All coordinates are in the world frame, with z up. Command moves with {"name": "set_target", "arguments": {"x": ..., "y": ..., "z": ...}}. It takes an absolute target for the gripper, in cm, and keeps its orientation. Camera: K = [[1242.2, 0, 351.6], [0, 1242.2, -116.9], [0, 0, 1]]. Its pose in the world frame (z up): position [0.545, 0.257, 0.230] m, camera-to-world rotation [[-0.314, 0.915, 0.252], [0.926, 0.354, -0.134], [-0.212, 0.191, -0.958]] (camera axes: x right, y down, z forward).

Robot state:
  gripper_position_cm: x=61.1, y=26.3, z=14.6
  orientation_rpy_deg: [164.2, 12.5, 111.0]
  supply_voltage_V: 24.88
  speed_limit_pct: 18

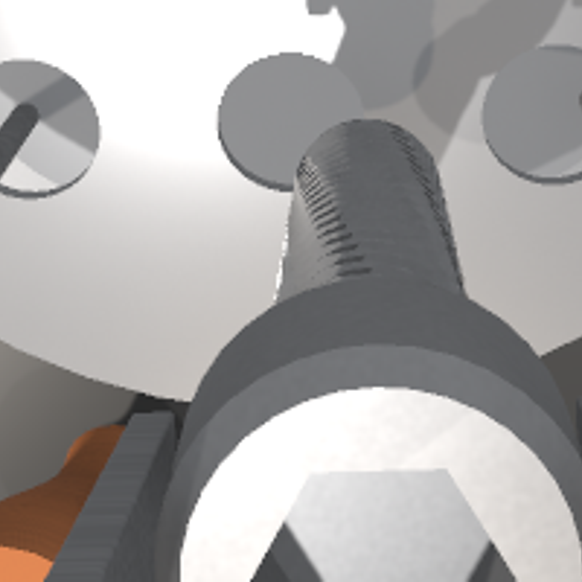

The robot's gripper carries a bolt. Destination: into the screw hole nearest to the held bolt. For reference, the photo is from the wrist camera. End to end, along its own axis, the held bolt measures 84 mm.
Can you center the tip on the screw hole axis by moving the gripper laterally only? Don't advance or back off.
{"name": "set_target", "arguments": {"x": 61.0, "y": 25.2, "z": 14.8}}
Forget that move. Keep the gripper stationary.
{"name": "set_target", "arguments": {"x": 61.1, "y": 26.3, "z": 14.6}}
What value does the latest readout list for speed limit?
18%
